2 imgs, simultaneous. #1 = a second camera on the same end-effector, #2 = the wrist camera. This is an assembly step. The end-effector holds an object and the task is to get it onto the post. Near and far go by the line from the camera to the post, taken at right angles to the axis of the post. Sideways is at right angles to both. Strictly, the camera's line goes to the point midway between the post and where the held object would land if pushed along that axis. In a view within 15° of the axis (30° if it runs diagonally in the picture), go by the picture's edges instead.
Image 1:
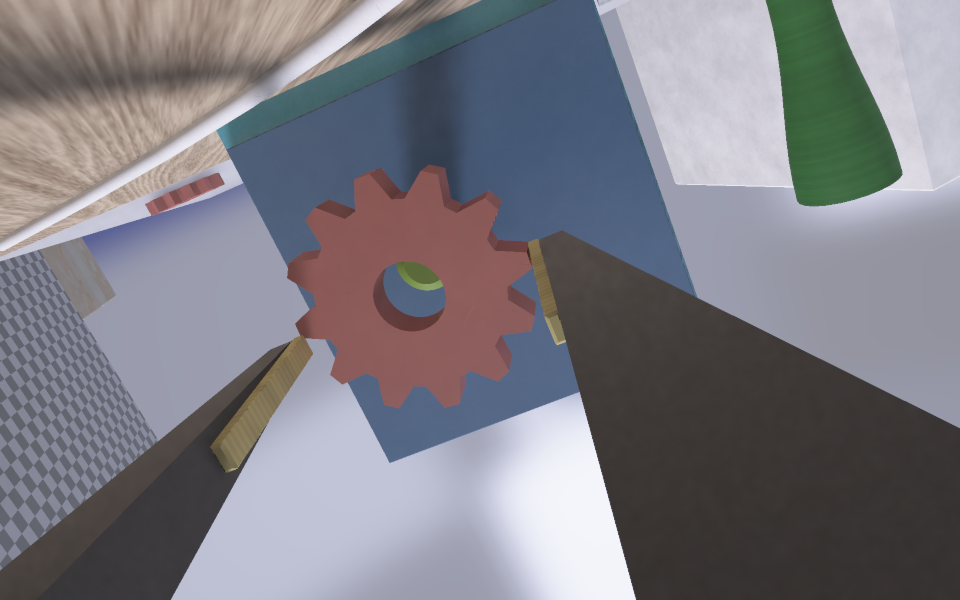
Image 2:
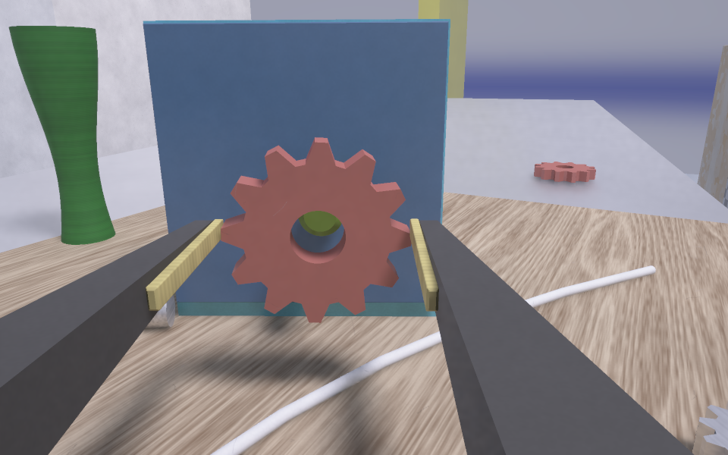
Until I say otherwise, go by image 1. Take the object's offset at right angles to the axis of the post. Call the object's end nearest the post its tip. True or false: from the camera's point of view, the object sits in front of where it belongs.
False
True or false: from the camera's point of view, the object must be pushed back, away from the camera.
False
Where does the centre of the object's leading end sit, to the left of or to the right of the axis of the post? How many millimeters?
0 mm
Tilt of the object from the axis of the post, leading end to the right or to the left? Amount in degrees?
right, 4.8°
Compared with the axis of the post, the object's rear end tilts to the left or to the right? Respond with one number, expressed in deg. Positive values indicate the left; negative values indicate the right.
4.8
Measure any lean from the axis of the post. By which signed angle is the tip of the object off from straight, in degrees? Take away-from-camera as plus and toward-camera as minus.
-3.7°
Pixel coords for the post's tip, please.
(425, 263)
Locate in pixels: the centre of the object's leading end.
(417, 284)
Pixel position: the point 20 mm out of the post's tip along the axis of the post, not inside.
(416, 289)
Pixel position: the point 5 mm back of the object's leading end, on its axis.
(412, 292)
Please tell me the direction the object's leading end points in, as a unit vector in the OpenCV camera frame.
[0.12, -0.32, 0.94]
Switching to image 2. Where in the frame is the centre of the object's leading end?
(317, 227)
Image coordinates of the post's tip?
(320, 216)
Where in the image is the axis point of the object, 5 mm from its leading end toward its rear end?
(317, 233)
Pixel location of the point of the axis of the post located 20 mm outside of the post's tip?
(312, 237)
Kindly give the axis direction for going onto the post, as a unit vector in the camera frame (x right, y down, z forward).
[0.02, -0.30, 0.95]
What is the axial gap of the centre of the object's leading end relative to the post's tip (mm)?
13 mm
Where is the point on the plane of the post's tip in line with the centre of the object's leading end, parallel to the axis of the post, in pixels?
(322, 214)
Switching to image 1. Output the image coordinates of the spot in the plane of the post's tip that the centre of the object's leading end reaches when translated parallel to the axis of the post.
(424, 267)
